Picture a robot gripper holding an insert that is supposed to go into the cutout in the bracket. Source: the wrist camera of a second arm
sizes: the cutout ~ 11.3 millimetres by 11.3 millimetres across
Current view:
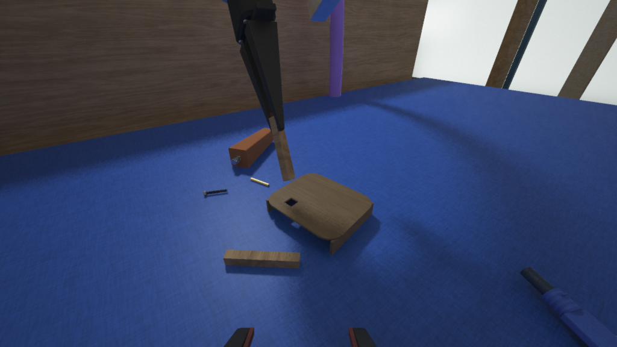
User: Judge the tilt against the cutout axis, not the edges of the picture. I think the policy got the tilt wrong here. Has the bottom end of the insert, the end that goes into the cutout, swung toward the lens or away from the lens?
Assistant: toward
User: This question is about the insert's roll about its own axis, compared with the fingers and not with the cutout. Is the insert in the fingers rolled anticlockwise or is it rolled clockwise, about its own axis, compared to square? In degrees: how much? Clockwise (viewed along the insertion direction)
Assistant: Hard to tell from this view: somewhere between 5 degrees clockwise and 39 degrees anticlockwise. I'd look again from closer, or from another side.
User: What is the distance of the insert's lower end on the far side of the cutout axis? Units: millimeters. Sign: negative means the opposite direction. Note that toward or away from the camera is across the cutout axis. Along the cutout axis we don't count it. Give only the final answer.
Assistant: +1.2
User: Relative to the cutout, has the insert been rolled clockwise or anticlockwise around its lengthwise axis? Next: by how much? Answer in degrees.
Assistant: Unclear from this view: somewhere between 6 degrees clockwise and 37 degrees anticlockwise. I'd look again from closer, or from another side.
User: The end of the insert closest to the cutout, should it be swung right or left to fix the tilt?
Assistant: It should be swung left.
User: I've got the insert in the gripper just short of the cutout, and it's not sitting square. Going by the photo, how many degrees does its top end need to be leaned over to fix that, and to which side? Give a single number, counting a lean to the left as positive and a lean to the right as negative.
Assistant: -9°
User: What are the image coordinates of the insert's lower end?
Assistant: (289, 180)
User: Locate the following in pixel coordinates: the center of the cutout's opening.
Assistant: (291, 201)
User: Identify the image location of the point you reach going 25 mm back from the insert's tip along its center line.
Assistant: (284, 157)
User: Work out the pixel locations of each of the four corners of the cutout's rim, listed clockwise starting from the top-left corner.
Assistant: (284, 202), (291, 197), (298, 201), (291, 206)
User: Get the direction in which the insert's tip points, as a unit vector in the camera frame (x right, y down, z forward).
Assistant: [0.22, 0.98, 0.04]
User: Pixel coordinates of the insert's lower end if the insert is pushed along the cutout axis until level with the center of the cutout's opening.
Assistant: (290, 201)
